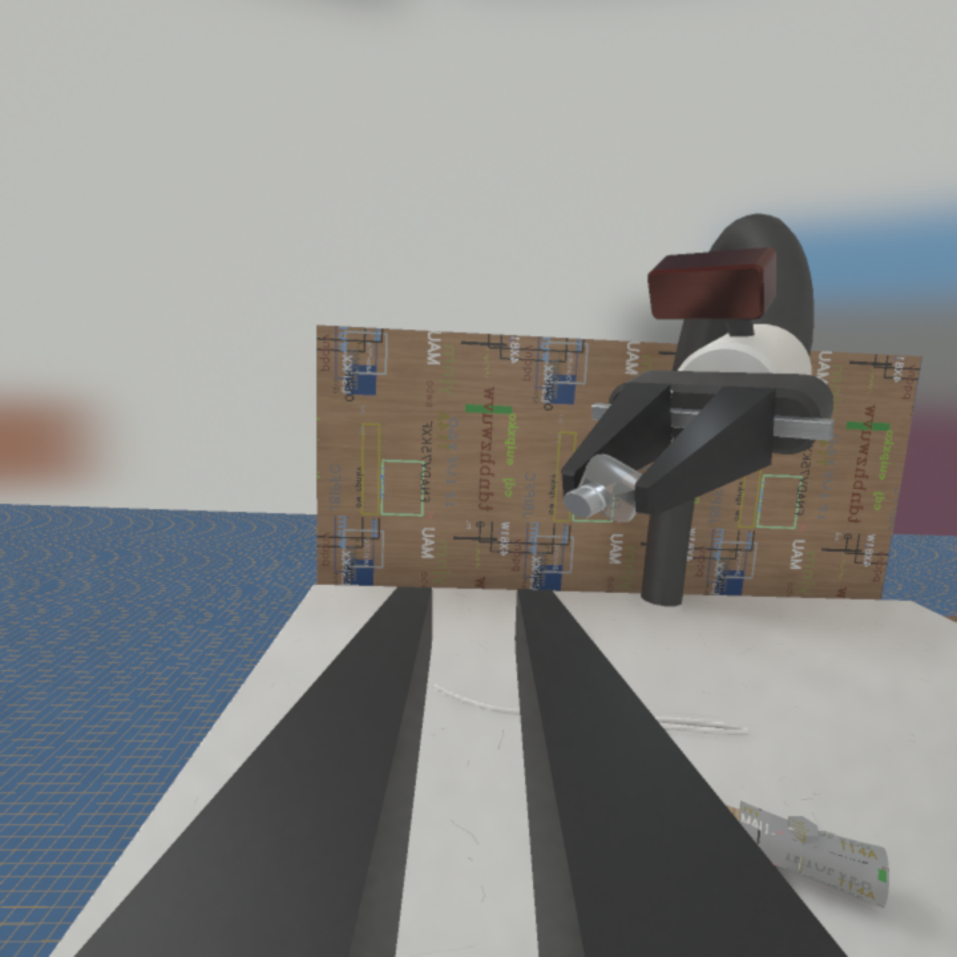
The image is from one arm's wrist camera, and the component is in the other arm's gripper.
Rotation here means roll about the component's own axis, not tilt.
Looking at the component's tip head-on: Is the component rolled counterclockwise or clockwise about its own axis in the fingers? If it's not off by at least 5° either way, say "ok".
Clockwise

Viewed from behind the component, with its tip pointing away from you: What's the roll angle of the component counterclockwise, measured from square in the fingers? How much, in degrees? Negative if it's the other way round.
+23
